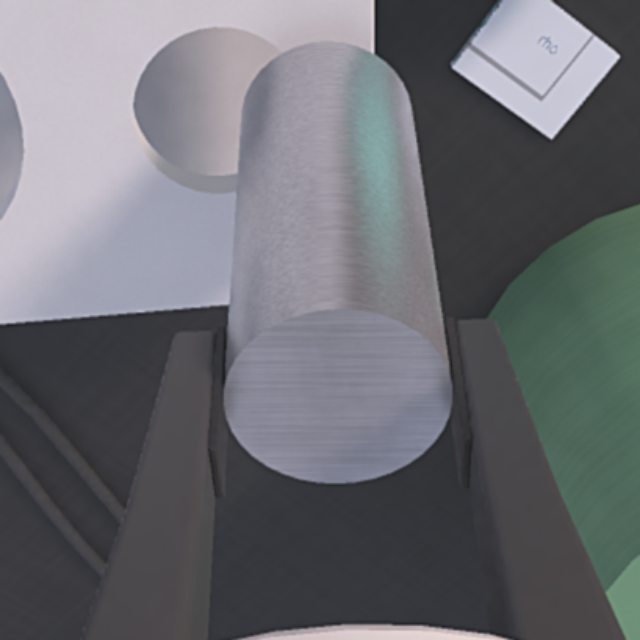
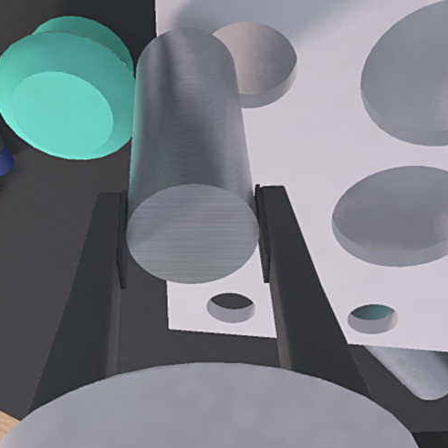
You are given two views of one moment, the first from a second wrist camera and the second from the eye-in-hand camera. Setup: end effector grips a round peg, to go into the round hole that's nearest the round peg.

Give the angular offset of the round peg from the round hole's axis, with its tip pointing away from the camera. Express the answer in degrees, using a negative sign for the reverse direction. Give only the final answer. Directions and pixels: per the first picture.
-4
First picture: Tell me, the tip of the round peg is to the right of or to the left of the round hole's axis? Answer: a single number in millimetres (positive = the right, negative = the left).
18
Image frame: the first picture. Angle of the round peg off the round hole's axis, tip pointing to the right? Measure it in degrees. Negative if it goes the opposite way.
8
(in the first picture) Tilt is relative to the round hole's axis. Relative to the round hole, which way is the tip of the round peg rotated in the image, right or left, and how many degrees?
Right, 8 degrees
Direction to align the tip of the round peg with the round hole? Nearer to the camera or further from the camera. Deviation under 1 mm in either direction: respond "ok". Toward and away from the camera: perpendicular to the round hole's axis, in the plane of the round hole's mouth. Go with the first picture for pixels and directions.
Nearer
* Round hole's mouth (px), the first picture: (220, 113)
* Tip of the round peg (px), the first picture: (326, 123)
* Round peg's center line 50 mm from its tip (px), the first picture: (333, 285)
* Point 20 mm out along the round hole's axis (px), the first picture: (229, 159)
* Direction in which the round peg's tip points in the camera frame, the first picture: [-0.02, -0.68, 0.73]
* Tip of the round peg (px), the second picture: (186, 75)
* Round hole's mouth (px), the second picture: (247, 67)
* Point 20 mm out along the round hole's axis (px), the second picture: (243, 105)
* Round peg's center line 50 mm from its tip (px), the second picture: (189, 169)
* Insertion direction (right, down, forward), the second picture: [0.10, -0.75, 0.66]
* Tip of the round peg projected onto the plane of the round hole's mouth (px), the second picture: (188, 63)
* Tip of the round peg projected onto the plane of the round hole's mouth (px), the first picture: (321, 109)
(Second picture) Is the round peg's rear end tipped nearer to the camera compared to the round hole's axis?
Yes
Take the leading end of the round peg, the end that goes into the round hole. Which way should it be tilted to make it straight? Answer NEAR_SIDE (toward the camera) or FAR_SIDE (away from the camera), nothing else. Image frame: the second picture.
NEAR_SIDE
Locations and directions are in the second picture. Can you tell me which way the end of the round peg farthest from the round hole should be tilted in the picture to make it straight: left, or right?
Left
